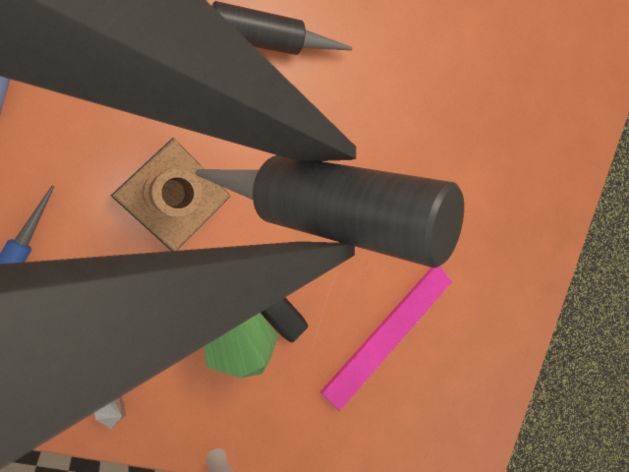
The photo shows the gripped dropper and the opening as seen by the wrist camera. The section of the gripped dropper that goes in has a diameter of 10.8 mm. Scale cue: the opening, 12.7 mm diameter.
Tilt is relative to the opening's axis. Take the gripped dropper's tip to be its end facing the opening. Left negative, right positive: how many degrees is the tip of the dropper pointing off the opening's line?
-30°

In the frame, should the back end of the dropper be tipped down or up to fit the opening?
up

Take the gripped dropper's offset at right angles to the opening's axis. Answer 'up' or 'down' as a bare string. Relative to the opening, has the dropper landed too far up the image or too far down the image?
up

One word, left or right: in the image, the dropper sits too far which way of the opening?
right
